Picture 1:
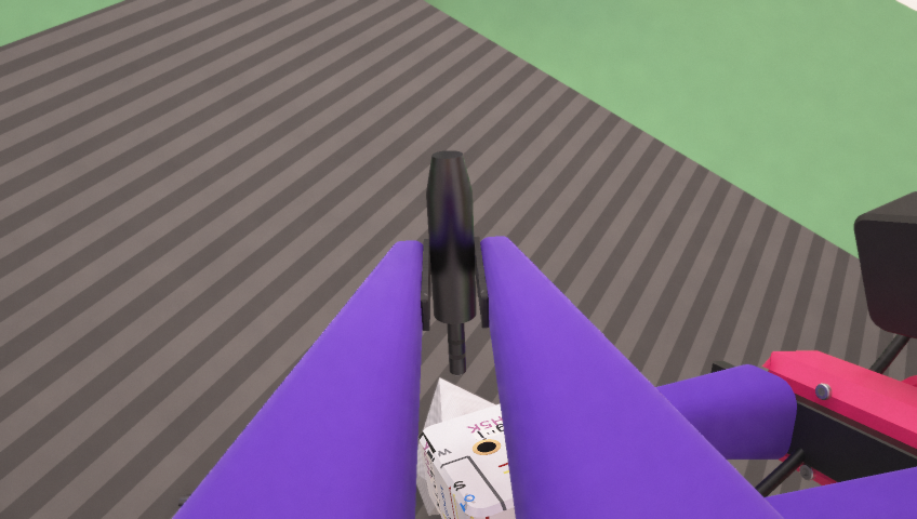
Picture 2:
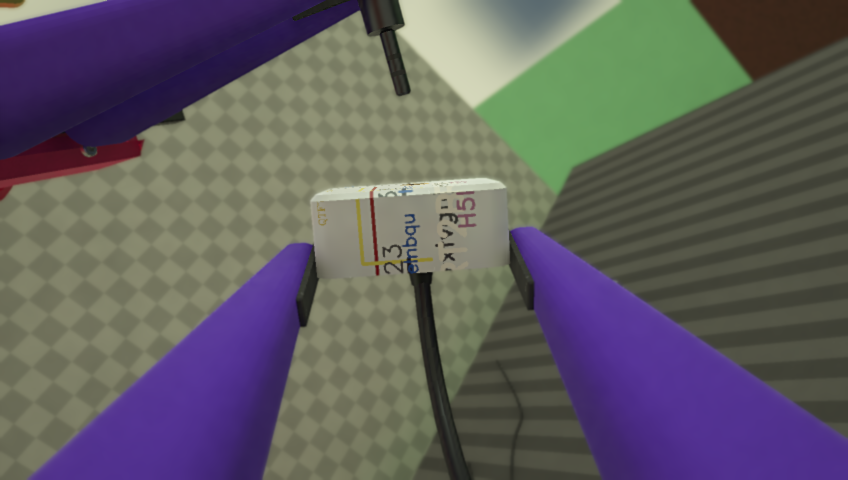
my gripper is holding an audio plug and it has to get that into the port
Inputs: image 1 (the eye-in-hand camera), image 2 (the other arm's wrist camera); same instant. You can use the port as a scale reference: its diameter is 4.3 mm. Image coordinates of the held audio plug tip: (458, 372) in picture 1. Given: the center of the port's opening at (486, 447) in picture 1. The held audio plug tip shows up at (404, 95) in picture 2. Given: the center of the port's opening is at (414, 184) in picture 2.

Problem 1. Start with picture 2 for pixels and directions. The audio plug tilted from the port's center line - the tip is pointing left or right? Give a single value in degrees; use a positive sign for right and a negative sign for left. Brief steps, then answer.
Tip at (404, 95)
10 mm back along its center line: (391, 49)
If it were straight, that would be at (401, 47)
The difference has a component of 9.4 px left
At about 4.65 px/mm, that's 9.4 / 4.65 = 2.0 mm
Its tail end leans asin(2.0 / 10) = 12° that way, so its tip points right
So: 12
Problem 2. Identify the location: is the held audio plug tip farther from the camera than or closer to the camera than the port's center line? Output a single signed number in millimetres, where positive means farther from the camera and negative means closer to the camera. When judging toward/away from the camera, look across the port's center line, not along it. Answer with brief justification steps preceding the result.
Picture 2: tip at (404, 95), port at (414, 184)
Picture 1: tip at (458, 372), port at (486, 447)
Let g be the gap along the axis, d the offset away from picture 2's camera, and s the offset to the right in picture 2
s ≈ -0.9 mm
In picture 2 it looks 19.4 mm out along the axis: 1.0 g + 0.05 d = 19.4
In picture 1 it looks -3.5 mm across the axis (right is positive): -0.96 d - 0.29 s = -3.5
Solving: g = 19.2 mm, d = 3.9 mm
So: 3.9
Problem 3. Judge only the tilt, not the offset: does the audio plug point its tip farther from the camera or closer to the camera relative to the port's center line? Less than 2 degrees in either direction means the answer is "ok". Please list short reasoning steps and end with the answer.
If it were straight, the audio plug would be seen about 96° from end-on
It's seen about 93° from end-on
Its tail end leans 96 - 93 = 3° closer to the camera, so its tip points farther from the camera
So: farther
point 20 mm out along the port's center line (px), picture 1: (473, 362)
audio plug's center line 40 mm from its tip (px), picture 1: (449, 188)
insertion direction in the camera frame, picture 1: [0.15, 0.96, 0.24]
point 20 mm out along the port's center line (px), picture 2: (408, 89)
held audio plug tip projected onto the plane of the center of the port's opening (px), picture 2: (410, 183)
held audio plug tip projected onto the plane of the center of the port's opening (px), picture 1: (471, 454)
